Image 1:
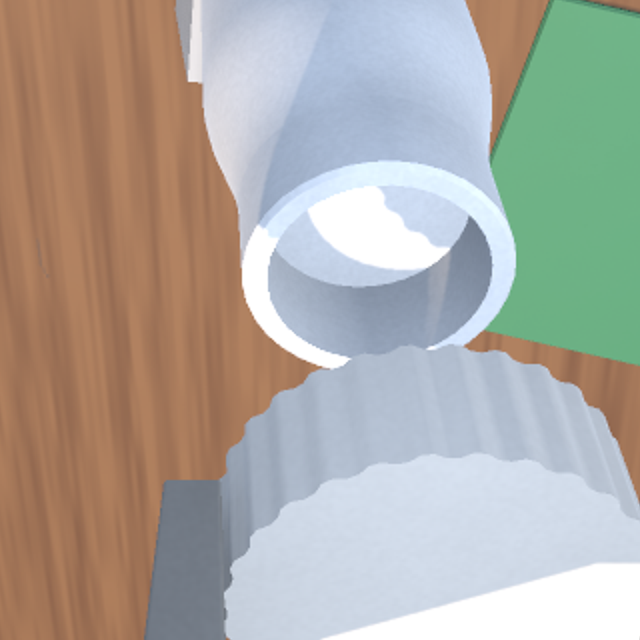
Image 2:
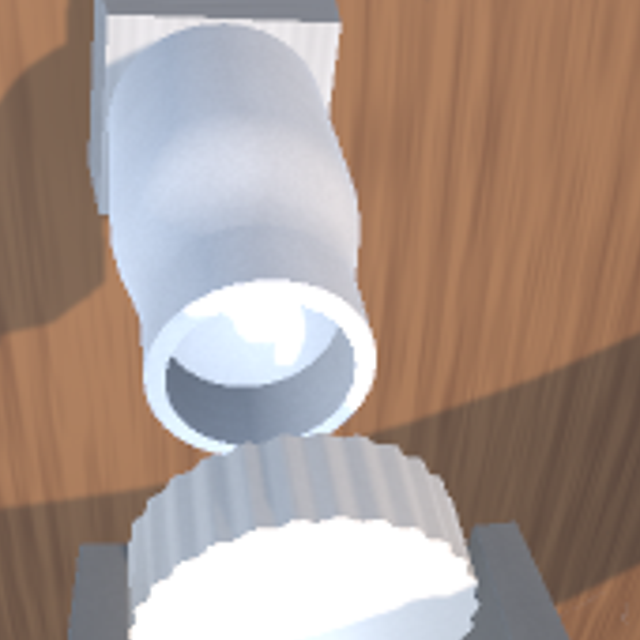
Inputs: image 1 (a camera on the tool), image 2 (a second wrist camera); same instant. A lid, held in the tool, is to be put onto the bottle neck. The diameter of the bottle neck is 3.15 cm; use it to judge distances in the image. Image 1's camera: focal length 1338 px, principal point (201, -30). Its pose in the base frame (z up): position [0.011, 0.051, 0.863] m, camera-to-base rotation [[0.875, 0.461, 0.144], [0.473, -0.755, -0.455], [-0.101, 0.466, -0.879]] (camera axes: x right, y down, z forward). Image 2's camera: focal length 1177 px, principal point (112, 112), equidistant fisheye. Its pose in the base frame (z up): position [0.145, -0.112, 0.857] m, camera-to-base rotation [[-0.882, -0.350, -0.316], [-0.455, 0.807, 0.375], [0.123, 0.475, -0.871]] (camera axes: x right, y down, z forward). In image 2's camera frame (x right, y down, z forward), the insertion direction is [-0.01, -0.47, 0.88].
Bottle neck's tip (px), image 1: (379, 275)
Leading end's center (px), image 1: (418, 494)
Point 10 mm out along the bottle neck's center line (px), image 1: (391, 338)
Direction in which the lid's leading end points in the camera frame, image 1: [-0.01, -0.47, 0.88]
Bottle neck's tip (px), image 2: (261, 377)
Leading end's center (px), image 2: (292, 550)
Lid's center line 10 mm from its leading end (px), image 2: (303, 619)
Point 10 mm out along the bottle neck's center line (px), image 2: (270, 428)
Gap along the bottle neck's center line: 30.5 mm
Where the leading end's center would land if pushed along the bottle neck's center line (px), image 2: (262, 377)
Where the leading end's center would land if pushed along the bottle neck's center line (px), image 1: (378, 275)

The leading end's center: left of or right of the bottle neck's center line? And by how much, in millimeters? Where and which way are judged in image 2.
0.2 mm right

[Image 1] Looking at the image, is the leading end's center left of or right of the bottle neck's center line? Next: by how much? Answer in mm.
0.2 mm left
